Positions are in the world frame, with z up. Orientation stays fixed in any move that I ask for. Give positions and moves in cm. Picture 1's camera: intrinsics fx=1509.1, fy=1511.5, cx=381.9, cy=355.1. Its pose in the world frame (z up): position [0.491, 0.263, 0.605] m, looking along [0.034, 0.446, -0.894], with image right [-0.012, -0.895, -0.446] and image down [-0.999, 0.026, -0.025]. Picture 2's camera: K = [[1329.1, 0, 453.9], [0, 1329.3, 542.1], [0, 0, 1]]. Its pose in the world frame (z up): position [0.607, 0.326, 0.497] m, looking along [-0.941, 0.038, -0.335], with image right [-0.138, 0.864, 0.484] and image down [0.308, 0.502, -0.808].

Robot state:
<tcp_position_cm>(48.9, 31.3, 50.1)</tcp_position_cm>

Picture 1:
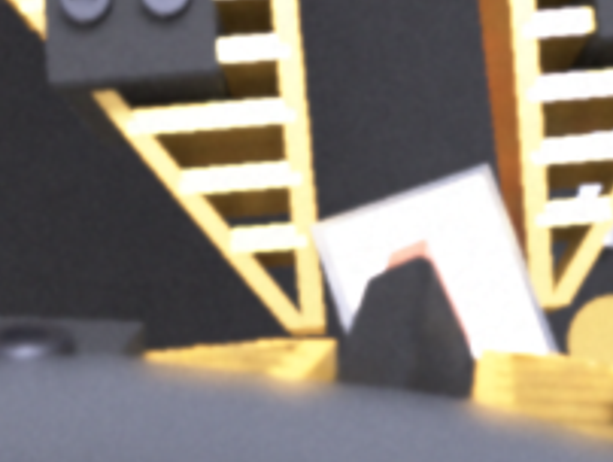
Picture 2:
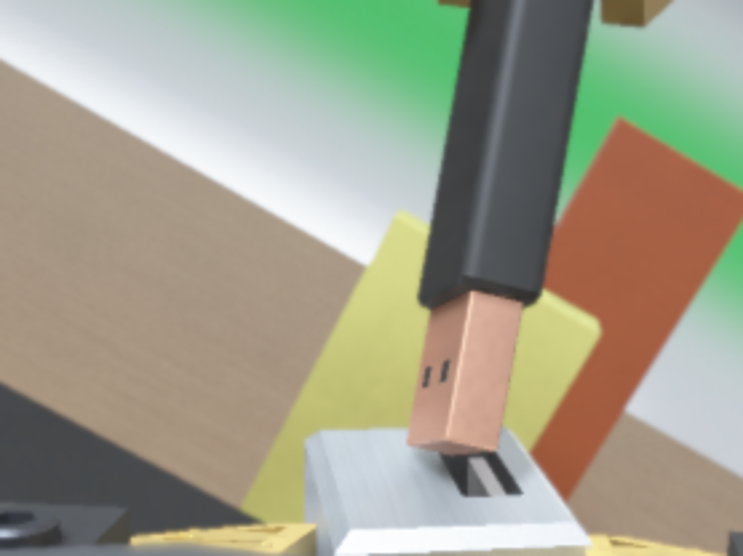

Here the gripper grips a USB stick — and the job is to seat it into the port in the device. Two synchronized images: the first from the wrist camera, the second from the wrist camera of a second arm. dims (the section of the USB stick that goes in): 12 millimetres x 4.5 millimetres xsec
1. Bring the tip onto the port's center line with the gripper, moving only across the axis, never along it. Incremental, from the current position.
(-0.3, 0.2, 0.1)
